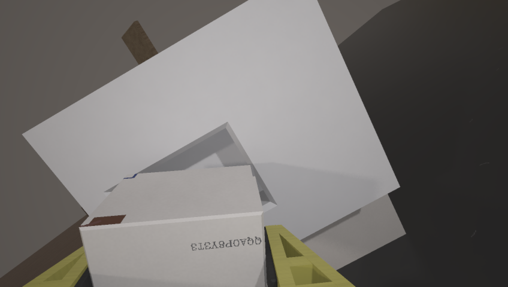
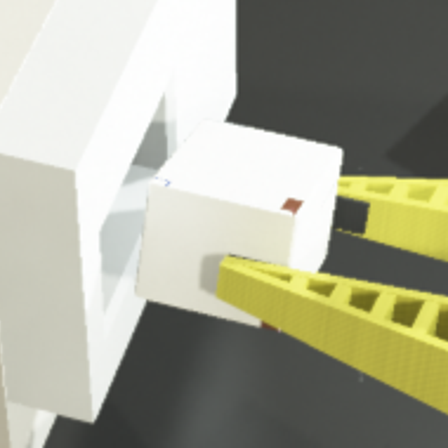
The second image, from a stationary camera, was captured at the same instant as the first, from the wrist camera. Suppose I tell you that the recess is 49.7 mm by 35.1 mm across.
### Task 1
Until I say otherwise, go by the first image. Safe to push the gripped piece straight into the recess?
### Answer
No. Roll the gripped piece 26 degrees counterclockwise, as seen from its rear end. Then guide it straight in.
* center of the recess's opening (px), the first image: (193, 199)
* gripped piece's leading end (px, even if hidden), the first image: (195, 205)
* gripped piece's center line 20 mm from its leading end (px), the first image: (187, 236)
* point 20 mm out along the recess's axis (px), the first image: (185, 226)
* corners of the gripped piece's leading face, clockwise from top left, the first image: (130, 175), (250, 166), (254, 233), (142, 244)
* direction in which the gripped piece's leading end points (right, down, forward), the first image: [-0.08, -0.26, 0.96]
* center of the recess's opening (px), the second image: (140, 201)
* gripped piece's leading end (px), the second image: (168, 204)
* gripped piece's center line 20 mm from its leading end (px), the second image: (249, 223)
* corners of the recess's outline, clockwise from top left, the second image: (172, 77), (175, 174), (107, 328), (101, 231)
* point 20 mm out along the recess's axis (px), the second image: (221, 220)
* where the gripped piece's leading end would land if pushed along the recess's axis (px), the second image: (142, 198)
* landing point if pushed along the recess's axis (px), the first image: (197, 198)
